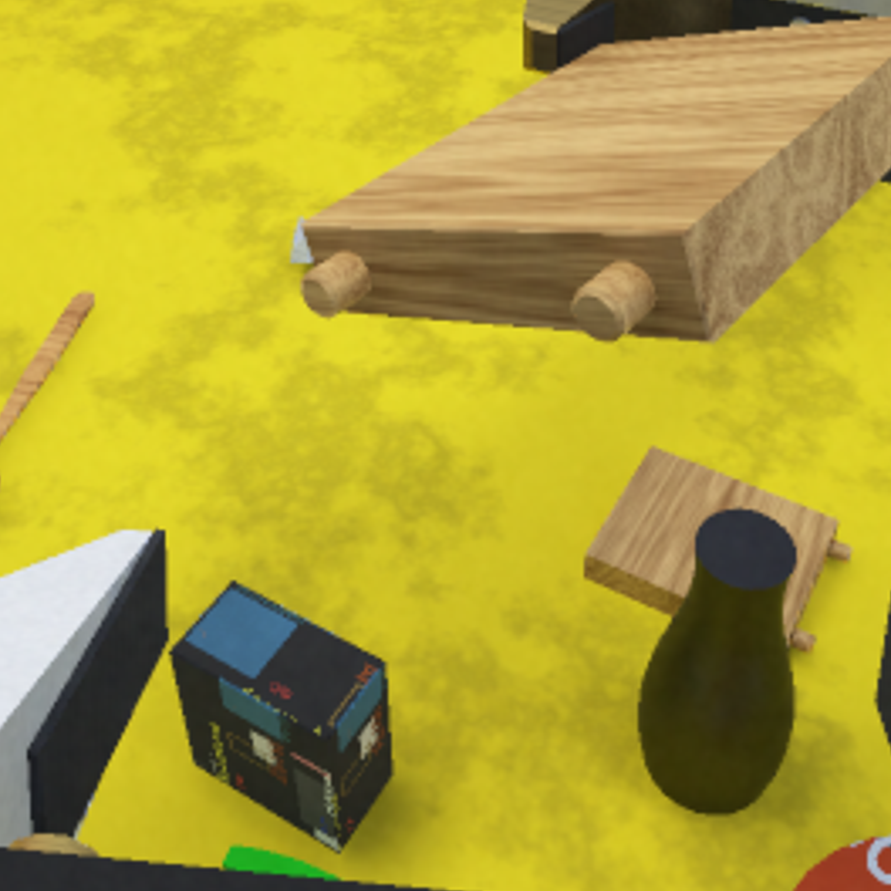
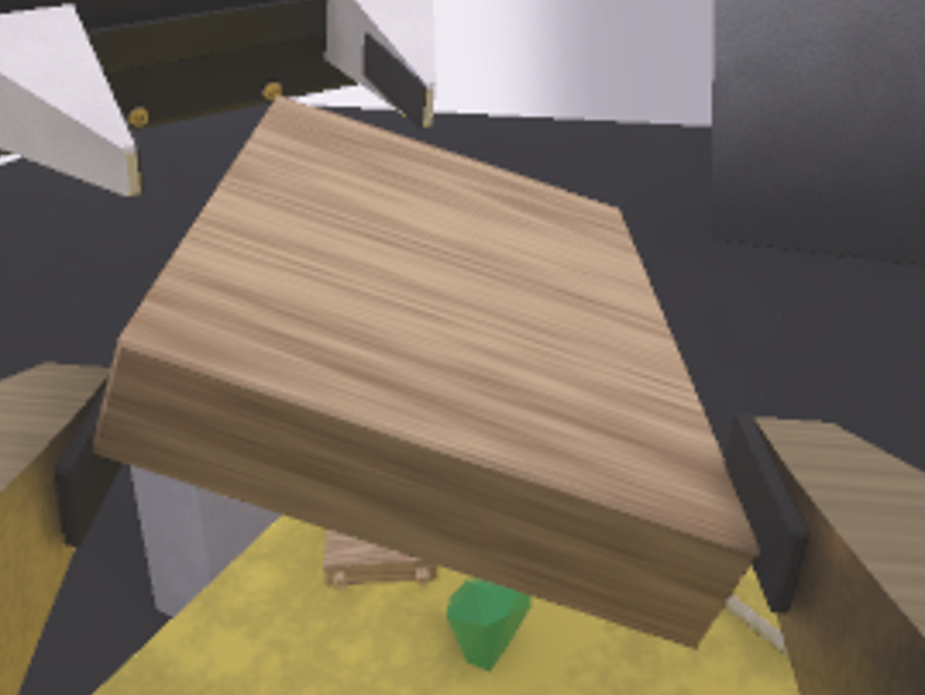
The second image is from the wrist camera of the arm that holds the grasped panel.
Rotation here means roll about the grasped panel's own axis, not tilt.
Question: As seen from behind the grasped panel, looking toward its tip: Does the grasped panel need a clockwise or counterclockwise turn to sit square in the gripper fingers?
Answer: Counterclockwise
